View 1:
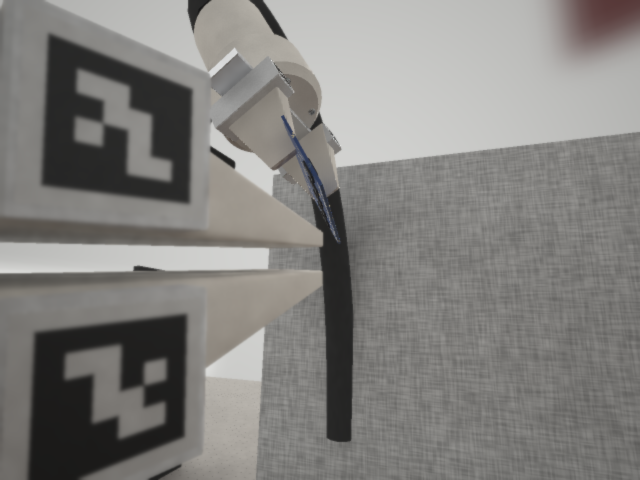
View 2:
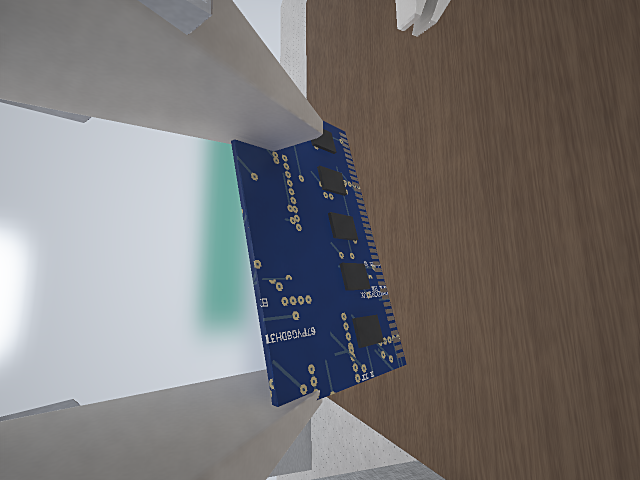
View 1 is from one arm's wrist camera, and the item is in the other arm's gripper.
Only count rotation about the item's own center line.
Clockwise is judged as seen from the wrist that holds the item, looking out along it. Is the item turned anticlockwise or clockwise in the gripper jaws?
anticlockwise

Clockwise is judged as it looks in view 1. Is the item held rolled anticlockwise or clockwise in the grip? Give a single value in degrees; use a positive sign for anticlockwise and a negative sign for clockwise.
-17.8

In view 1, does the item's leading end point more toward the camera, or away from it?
toward

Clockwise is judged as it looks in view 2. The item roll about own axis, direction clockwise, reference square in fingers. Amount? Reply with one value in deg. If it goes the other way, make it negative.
-17.8
